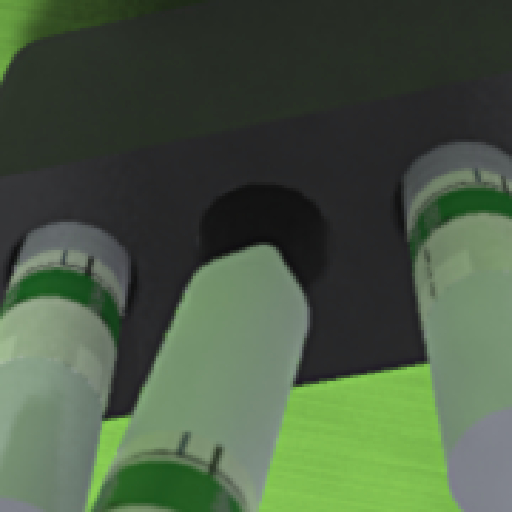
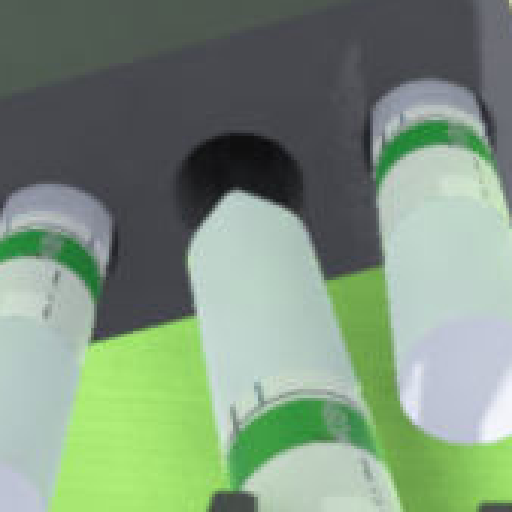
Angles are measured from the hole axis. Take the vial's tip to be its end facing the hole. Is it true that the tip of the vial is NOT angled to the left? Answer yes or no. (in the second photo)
no
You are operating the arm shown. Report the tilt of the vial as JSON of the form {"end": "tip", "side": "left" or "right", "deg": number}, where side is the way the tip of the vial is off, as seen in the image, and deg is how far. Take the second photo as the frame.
{"end": "tip", "side": "left", "deg": 9}
